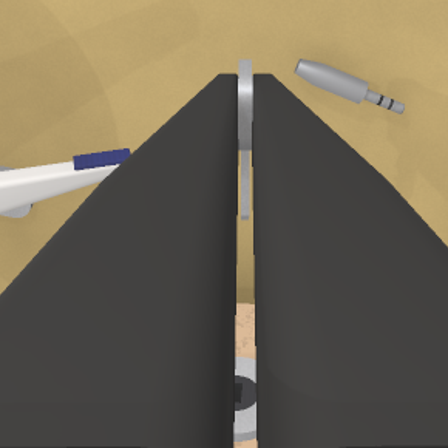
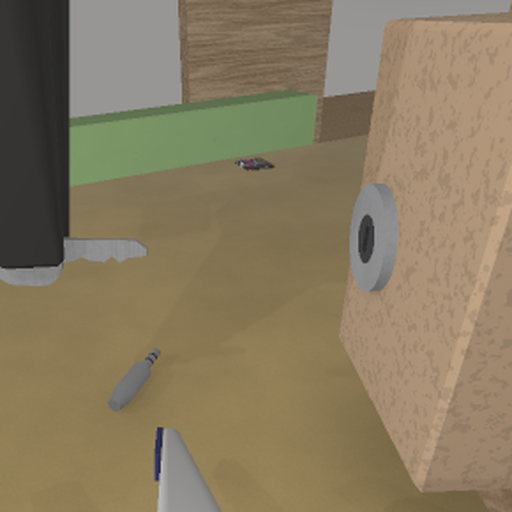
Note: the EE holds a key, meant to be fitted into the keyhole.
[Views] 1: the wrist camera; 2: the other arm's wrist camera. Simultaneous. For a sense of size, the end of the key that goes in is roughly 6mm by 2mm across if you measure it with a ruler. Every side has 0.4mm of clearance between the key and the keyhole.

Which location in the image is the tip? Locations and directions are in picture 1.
[244, 217]

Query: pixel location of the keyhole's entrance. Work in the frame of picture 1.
[236, 392]

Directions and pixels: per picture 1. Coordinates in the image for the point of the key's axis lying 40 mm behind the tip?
[245, 69]

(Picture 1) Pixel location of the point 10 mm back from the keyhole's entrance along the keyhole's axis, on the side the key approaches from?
[236, 364]

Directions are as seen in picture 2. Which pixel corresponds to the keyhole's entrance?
[366, 239]

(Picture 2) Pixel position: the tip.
[147, 251]

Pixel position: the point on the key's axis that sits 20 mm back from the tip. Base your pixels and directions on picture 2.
[69, 250]

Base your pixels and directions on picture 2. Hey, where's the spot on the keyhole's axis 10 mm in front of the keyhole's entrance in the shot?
[326, 241]

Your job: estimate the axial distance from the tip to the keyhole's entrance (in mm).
55.5 mm

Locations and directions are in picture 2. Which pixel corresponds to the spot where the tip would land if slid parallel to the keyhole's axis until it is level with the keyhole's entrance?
[362, 240]

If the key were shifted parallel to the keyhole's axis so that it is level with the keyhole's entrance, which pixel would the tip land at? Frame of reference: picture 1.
[245, 390]

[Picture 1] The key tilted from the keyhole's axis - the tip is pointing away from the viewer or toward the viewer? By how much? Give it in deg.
Away, 3°

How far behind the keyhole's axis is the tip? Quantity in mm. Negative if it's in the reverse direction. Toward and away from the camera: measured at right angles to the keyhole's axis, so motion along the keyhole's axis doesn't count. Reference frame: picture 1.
0.9

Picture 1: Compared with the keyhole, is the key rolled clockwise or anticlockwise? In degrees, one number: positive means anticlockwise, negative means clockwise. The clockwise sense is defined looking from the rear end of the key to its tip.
5

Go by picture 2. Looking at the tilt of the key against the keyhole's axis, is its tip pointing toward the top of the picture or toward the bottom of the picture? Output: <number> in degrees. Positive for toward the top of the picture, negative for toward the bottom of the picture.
-3
